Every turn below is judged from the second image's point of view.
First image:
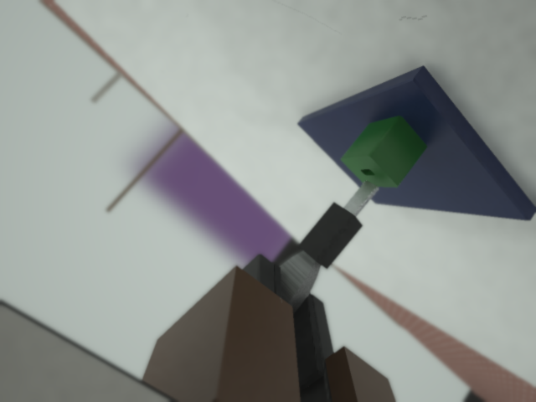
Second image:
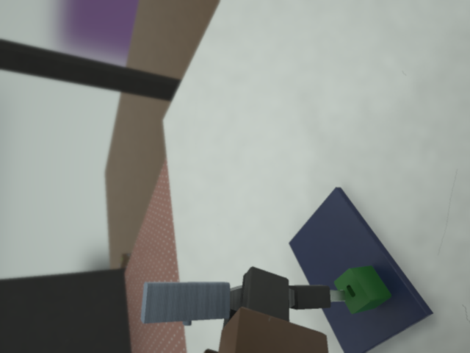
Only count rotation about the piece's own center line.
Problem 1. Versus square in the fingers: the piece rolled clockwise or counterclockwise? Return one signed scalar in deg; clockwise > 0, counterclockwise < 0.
31

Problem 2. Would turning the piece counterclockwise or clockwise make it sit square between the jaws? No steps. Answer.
Counterclockwise
